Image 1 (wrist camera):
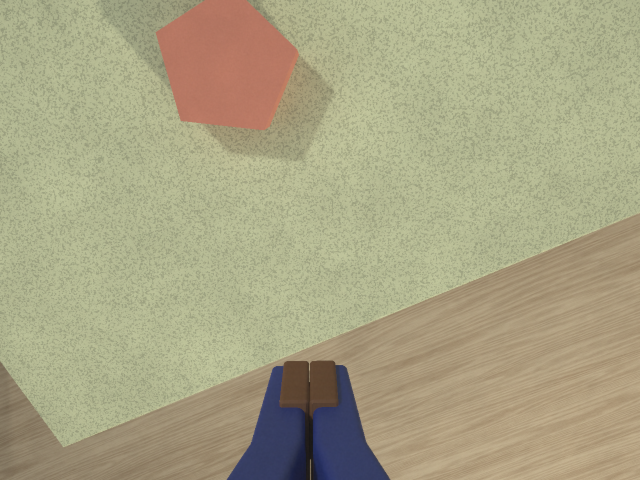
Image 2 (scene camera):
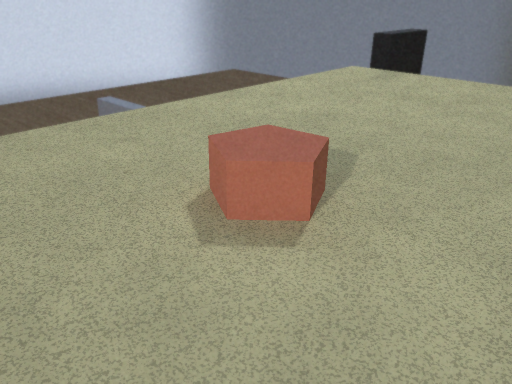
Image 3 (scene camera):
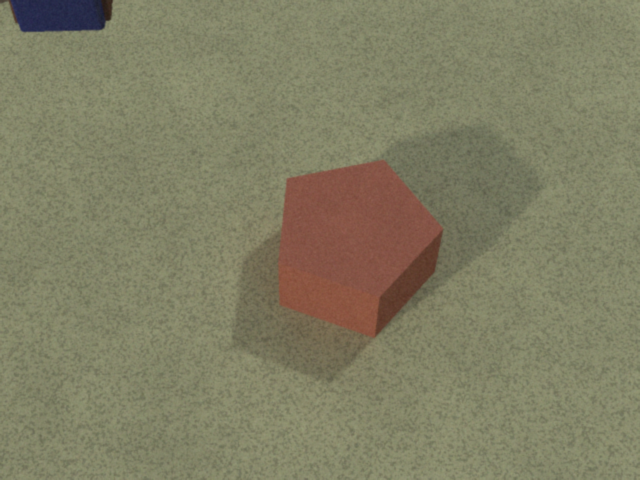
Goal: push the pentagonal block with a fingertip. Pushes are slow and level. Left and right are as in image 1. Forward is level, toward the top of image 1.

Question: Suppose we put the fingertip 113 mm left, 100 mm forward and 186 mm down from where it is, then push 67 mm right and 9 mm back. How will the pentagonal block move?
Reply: It slides, and turns clockwise by about 15° (seen from above).
